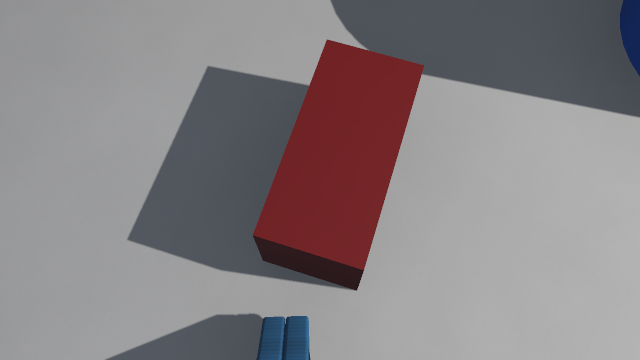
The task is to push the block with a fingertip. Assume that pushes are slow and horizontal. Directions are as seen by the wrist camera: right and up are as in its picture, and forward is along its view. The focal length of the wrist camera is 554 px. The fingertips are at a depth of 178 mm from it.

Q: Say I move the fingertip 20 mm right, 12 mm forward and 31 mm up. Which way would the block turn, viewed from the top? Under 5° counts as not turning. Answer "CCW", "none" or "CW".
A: CCW

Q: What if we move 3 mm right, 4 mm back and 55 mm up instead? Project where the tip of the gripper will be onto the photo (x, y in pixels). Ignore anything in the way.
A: (297, 166)

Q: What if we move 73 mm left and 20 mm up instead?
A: (60, 277)

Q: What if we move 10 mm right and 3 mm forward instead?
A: (316, 337)
